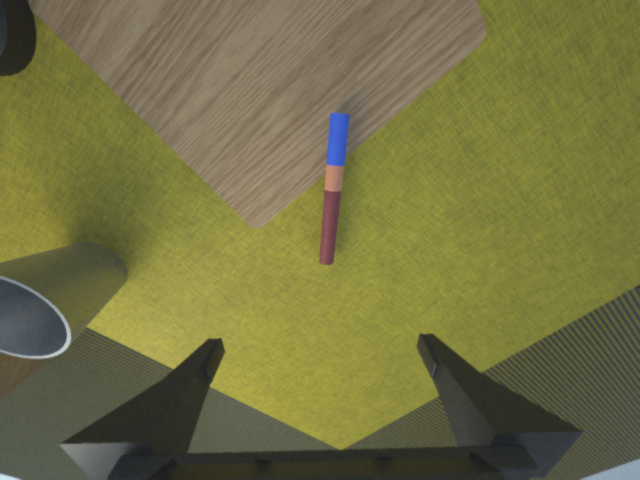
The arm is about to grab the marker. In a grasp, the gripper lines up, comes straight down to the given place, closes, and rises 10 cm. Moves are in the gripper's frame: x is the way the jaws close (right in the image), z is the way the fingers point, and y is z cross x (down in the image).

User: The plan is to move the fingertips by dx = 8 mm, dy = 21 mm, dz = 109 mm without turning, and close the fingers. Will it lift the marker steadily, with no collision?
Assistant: No.

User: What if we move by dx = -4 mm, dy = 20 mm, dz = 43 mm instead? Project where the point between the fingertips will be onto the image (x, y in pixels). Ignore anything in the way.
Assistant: [314, 313]

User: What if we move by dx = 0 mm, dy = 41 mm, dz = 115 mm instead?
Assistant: [319, 281]

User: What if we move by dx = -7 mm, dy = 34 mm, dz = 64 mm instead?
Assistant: [311, 308]

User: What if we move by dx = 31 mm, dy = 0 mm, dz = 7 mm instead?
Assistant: [375, 330]

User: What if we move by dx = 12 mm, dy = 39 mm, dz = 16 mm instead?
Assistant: [339, 364]

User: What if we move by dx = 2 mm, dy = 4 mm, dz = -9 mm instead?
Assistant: [326, 363]

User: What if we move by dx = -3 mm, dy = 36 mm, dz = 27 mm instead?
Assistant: [317, 346]
